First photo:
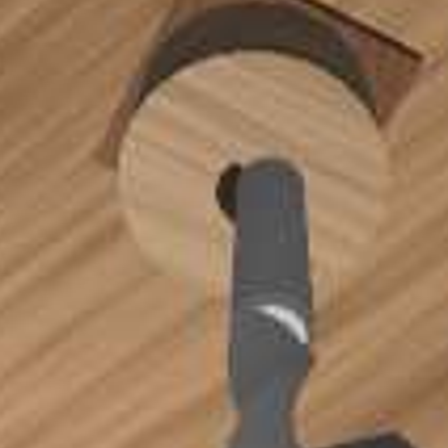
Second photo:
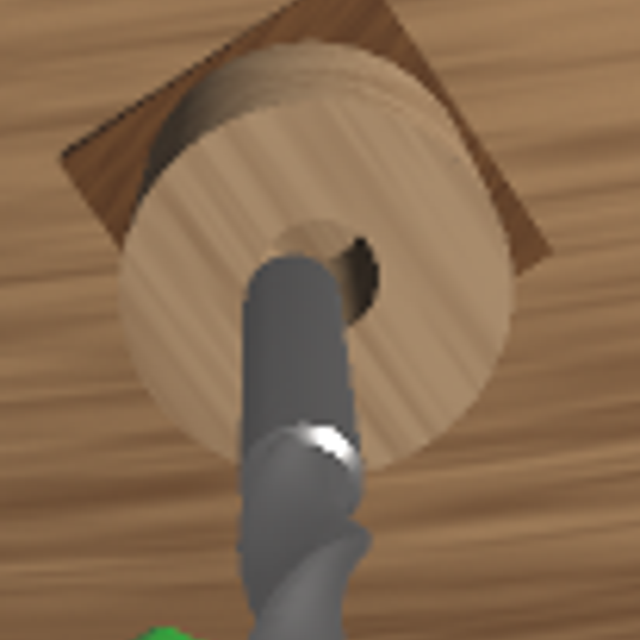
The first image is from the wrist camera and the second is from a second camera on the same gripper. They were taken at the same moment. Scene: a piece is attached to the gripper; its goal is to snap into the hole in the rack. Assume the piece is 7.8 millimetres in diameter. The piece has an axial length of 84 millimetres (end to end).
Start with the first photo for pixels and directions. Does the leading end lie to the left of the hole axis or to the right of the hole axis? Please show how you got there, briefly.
Leading end at [270, 185], hole at [257, 193]
Gap along the axis ≈ 2.2 mm
Pushed straight in, it lands at [270, 178]
Its miss has a component of 13.1 px to the right
Scale that way ≈ 8.32 px/mm
Offset = 13.1 / 8.32 = 1.6 mm
Final answer: right
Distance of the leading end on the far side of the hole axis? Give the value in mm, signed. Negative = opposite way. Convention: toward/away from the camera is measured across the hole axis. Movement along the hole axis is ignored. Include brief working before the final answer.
The first photo: leading end at [270, 185], hole at [257, 193]
The second photo: leading end at [291, 297], hole at [319, 278]
Let g be the gap along the axis, d the offset away from the first photo's camera, and s the offset to the right in the first photo
s ≈ 1.6 mm
In the first photo it looks -1.0 mm out along the axis: 0.37 g + 0.93 d - 0.01 s = -1.0
In the second photo it looks 1.3 mm out along the axis: 0.3 g - 0.79 d - 0.54 s = 1.3
Solving: g = 2.2 mm, d = -1.9 mm
Final answer: -1.9
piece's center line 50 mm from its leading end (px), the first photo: [272, 407]
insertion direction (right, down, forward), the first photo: [0.02, -0.23, 0.97]
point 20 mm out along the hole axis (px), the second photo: [327, 362]
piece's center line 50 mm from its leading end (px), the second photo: [307, 578]
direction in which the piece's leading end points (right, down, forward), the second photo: [0.00, -0.13, 0.99]
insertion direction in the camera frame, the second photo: [0.00, -0.13, 0.99]
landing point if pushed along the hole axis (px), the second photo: [291, 289]
